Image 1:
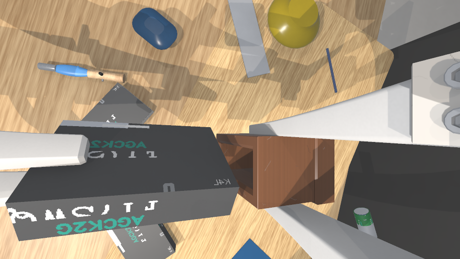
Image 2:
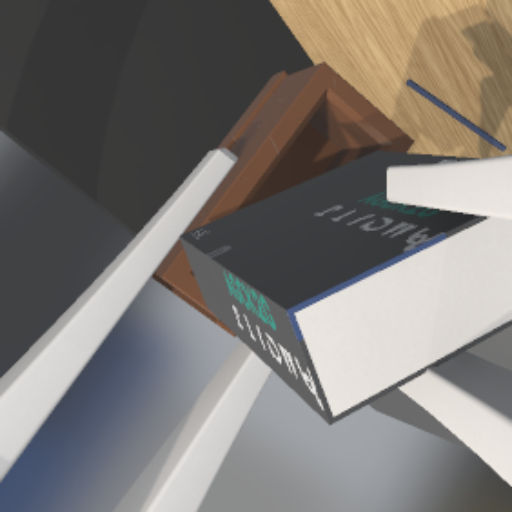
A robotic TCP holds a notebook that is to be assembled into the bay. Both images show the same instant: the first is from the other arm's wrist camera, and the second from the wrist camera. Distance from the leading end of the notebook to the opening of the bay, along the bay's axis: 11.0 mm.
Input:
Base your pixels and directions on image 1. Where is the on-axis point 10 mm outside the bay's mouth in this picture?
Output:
x=217, y=162
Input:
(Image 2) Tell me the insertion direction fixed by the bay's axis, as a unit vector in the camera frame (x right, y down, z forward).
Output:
[-0.37, 0.03, 0.93]
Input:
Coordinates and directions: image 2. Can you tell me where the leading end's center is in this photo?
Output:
x=295, y=226
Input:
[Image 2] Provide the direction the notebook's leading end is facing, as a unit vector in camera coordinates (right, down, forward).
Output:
[-0.37, -0.04, 0.93]
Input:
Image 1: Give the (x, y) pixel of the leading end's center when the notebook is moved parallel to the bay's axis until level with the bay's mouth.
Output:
x=235, y=163
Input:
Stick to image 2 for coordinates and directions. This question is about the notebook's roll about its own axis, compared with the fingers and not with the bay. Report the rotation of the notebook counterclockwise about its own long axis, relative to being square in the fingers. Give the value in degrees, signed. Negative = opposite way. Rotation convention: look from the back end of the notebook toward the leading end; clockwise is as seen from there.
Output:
+22
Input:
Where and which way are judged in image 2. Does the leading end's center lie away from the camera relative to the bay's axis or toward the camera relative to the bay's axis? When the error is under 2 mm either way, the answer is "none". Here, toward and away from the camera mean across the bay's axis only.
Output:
Toward
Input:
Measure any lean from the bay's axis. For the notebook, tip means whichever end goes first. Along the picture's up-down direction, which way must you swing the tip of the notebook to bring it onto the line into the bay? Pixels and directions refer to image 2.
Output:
Downward
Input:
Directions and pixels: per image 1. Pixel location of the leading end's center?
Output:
x=218, y=164
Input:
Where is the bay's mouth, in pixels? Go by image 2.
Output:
x=296, y=205
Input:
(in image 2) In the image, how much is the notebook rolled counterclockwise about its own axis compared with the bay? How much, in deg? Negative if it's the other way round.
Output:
-30
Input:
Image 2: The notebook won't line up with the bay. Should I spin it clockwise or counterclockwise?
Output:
Spin it 30° counterclockwise.
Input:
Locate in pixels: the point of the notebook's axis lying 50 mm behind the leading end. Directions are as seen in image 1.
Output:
x=130, y=166
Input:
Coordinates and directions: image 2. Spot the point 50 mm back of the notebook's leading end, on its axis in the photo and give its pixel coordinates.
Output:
x=373, y=254
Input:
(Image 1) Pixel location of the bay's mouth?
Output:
x=231, y=162
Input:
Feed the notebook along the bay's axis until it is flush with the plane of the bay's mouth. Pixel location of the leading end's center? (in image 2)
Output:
x=282, y=224
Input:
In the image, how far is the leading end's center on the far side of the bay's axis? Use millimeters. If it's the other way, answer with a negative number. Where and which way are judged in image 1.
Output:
-7
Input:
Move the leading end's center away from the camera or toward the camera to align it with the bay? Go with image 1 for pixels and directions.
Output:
Away
